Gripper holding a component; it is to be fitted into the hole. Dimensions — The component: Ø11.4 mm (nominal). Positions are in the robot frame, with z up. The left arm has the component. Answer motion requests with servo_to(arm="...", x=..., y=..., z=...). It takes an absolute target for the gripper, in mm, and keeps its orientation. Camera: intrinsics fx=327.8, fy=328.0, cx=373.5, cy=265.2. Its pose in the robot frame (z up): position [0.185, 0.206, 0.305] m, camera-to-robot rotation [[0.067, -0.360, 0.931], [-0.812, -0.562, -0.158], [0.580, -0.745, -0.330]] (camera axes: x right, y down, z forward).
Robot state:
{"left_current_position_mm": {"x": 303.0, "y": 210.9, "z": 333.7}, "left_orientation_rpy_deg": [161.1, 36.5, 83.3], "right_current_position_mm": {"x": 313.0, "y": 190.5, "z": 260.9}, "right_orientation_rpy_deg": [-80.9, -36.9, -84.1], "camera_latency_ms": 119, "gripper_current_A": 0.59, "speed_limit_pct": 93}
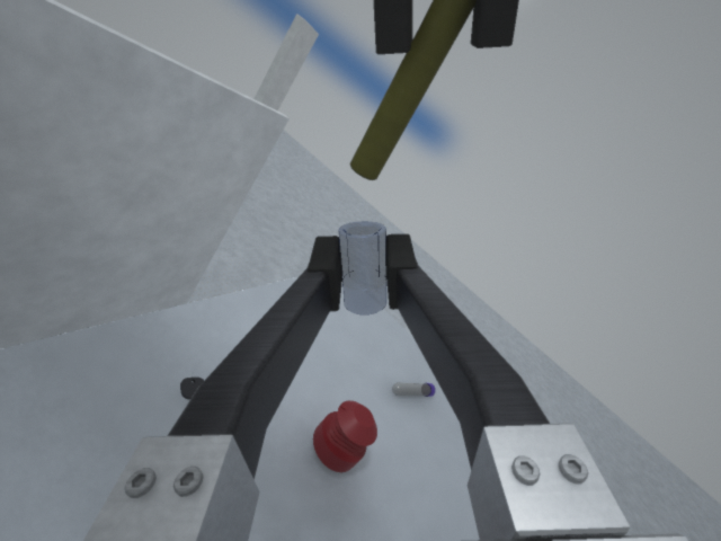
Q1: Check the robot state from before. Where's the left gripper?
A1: {"x": 303.0, "y": 210.9, "z": 333.7}
